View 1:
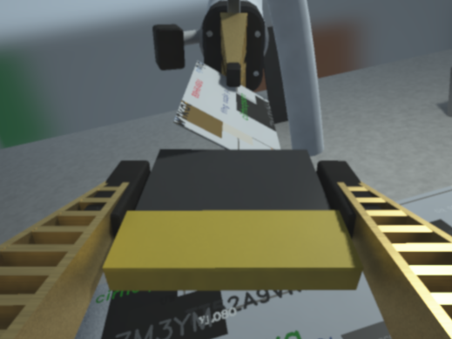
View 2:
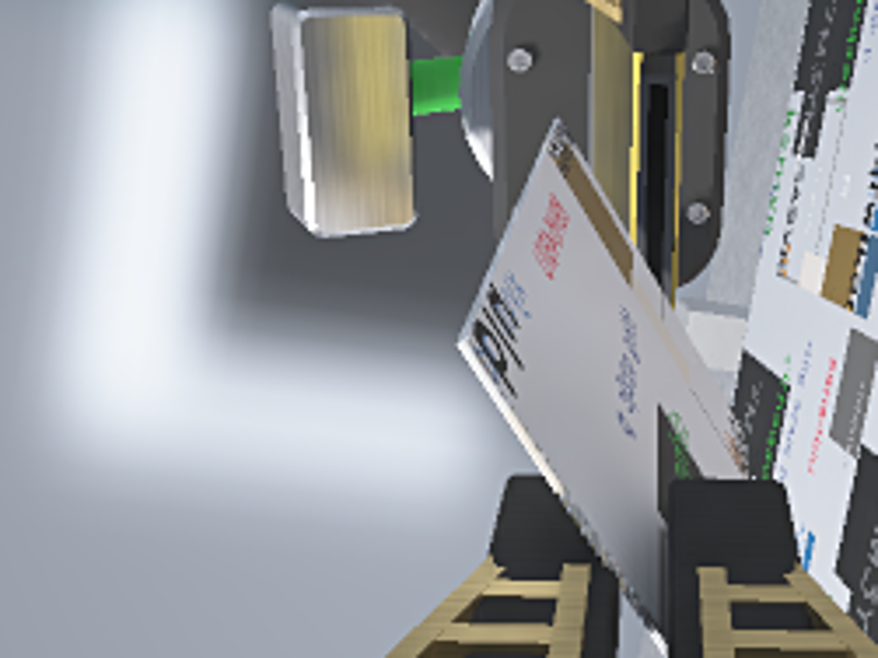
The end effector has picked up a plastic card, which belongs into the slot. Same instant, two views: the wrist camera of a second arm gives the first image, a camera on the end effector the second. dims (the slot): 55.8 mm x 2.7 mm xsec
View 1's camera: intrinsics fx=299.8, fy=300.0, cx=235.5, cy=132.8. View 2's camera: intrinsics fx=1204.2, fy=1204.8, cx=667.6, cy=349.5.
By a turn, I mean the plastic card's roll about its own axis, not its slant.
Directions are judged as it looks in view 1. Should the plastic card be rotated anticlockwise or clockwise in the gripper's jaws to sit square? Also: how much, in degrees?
Anticlockwise, 31°

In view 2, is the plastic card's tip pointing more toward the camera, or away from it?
Away

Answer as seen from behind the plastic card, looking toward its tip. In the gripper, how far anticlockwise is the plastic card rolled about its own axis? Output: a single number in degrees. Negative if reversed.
31
